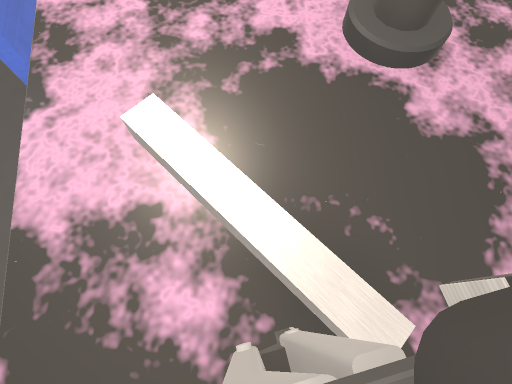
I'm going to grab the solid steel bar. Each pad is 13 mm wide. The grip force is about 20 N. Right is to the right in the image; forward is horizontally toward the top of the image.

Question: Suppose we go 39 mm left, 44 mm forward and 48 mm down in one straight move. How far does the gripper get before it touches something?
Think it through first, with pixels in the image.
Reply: Path of the gripper's tip: [373, 320] to [278, 246]
Height above the table: 37 mm to -10 mm
After 59 mm, a finger hits the table at [230, 263].
Answer: About 59 mm
